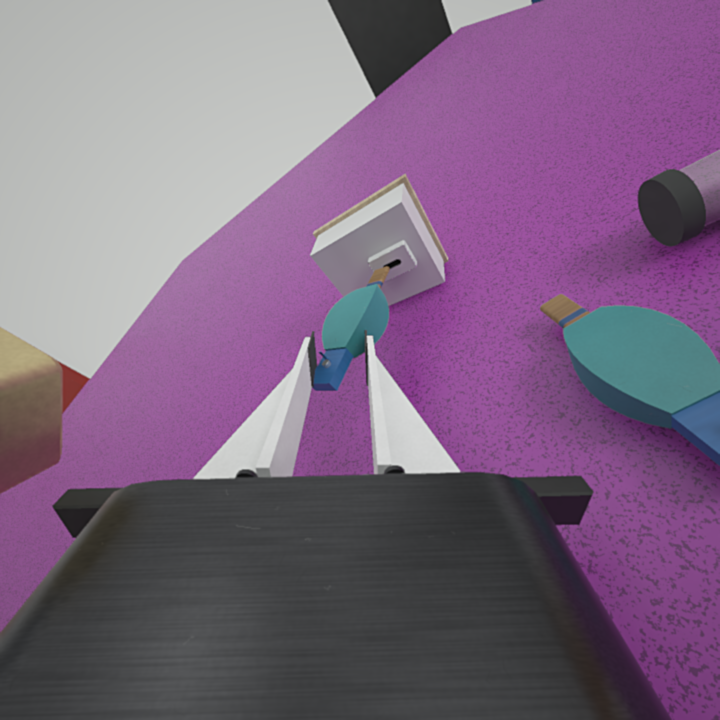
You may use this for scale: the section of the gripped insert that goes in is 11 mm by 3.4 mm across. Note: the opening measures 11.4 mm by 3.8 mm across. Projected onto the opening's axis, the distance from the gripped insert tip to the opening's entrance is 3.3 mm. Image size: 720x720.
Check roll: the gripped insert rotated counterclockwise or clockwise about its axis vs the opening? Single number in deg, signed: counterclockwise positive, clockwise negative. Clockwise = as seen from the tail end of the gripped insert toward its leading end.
-1
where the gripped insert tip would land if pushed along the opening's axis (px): (382, 267)
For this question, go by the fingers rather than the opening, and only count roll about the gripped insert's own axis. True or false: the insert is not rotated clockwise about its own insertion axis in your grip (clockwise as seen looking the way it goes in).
True
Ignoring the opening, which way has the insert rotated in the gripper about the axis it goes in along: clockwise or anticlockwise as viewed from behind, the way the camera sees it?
anticlockwise
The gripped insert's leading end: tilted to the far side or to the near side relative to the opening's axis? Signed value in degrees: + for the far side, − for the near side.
-9
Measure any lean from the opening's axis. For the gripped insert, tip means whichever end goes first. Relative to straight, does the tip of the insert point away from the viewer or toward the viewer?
toward
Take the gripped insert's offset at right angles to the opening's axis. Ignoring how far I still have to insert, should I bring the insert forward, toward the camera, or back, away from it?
I should bring it forward.
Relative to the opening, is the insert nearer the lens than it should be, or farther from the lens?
Farther
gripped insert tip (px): (382, 270)
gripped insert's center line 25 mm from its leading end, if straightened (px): (378, 295)
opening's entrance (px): (392, 264)
